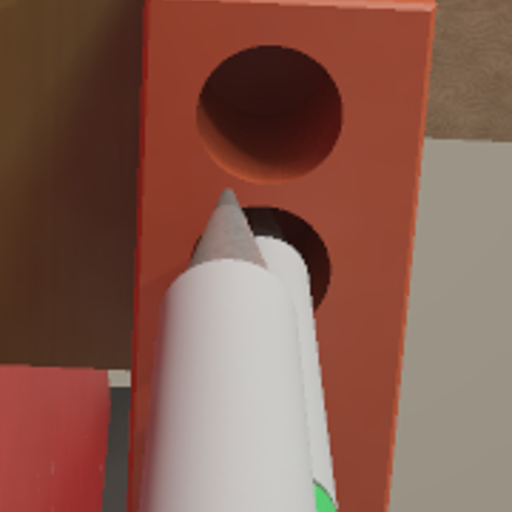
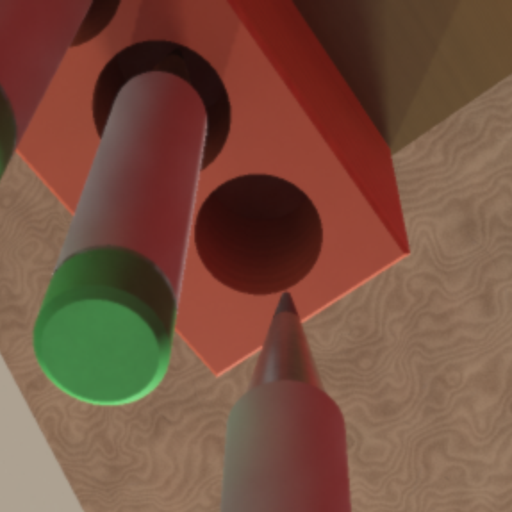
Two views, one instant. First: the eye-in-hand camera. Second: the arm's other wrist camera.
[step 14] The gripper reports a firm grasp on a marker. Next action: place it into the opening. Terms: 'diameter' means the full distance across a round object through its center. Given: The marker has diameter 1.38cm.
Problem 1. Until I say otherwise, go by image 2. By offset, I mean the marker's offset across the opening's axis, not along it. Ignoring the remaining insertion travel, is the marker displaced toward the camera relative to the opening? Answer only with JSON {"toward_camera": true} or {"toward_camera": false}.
{"toward_camera": true}
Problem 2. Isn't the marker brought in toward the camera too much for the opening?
Yes
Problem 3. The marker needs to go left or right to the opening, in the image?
Left
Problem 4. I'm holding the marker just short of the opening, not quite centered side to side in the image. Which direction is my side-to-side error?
Rightward.
